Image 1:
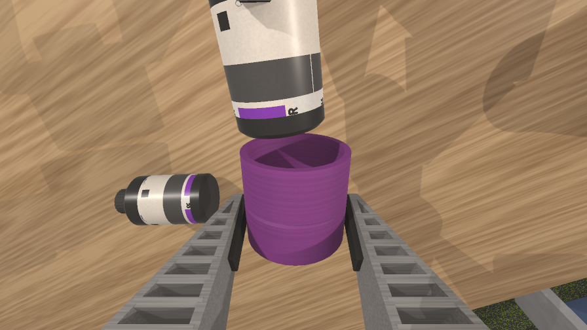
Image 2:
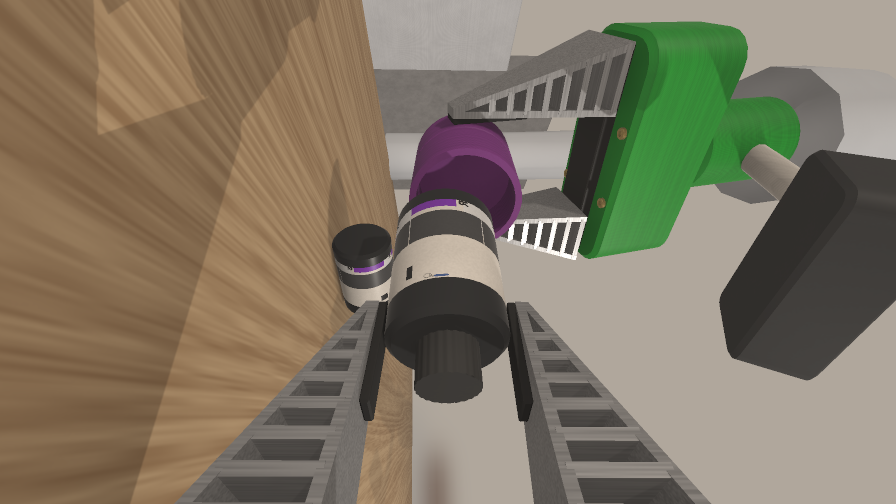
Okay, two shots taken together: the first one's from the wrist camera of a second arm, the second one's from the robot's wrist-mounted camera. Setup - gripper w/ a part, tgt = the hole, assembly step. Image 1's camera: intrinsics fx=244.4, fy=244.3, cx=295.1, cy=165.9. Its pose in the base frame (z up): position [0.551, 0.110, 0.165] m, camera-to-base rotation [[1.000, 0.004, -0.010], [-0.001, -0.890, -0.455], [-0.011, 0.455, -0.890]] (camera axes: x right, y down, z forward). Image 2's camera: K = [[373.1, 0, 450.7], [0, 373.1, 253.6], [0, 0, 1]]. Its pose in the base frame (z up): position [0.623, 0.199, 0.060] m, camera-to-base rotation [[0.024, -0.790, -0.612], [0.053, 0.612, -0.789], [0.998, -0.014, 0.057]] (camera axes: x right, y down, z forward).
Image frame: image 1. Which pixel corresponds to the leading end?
[282, 125]
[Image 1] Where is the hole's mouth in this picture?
[295, 148]
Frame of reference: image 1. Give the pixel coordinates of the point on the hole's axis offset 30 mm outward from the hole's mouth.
[295, 67]
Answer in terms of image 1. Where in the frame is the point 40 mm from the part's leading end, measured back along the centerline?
[265, 14]
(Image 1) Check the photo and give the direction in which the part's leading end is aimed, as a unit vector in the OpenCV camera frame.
[0.12, 0.90, 0.43]
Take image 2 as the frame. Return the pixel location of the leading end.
[445, 224]
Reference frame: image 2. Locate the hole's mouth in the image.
[465, 202]
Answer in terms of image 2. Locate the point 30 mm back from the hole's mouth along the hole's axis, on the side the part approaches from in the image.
[468, 248]
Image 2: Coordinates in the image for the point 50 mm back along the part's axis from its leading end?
[447, 336]
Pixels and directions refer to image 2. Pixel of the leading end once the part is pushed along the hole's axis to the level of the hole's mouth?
[445, 214]
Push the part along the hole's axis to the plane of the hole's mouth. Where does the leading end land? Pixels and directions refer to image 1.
[282, 142]
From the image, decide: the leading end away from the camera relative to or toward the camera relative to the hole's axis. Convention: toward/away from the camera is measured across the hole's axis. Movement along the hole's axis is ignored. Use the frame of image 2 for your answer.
Away
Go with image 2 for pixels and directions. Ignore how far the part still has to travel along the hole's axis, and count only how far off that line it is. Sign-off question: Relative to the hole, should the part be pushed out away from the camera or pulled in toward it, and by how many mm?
In toward the camera, 5.3 mm
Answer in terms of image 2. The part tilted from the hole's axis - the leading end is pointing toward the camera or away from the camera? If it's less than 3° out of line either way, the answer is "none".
Toward
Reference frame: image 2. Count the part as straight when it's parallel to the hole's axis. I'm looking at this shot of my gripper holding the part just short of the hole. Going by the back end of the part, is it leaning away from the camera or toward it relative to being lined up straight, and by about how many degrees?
Away from the camera, 7.0°
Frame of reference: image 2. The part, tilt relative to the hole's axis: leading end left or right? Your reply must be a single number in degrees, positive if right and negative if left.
-1.2
